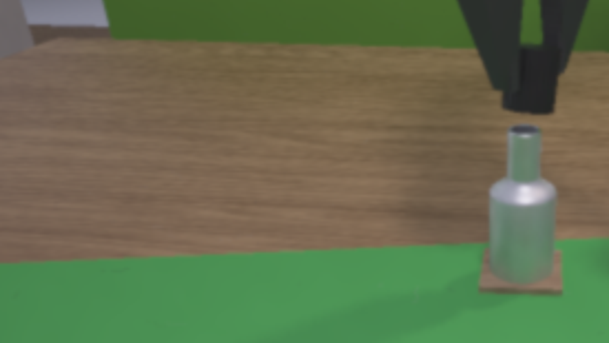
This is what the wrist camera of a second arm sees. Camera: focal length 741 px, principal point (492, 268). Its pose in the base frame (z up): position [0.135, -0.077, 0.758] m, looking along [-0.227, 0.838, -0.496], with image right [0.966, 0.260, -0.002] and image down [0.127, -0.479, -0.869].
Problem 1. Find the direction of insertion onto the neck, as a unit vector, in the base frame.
[0.00, 0.00, -1.00]
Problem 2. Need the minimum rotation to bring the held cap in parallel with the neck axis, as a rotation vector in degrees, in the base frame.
[9, -3, 0]
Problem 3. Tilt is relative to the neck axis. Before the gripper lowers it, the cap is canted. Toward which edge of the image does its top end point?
Right
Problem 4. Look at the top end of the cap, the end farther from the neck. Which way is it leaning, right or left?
Right
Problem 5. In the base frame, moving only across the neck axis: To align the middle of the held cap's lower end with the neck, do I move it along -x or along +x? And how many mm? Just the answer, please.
0.8 mm -x
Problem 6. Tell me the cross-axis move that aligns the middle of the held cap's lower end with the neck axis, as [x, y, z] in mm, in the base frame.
[-0.8, -1.5, 0.0]
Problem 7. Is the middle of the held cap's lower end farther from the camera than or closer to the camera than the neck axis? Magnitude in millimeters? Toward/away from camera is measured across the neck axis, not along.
Unclear from this view: probably between 2.0 mm closer and 9.0 mm farther. A closer look or another angle would help.
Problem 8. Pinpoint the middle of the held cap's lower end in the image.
(527, 109)
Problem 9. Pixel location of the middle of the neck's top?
(524, 129)
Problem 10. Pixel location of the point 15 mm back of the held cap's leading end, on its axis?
(531, 70)
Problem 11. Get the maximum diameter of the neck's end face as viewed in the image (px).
34
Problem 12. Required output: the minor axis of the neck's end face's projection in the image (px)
11
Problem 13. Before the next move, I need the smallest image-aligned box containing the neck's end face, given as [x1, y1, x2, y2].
[507, 124, 541, 135]
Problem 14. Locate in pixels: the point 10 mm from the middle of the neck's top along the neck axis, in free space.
(524, 104)
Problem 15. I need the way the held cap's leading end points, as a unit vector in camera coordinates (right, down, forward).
[-0.09, 0.92, 0.38]
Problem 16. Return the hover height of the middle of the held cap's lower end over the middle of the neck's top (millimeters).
7.7
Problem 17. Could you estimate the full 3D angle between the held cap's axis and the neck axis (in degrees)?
9
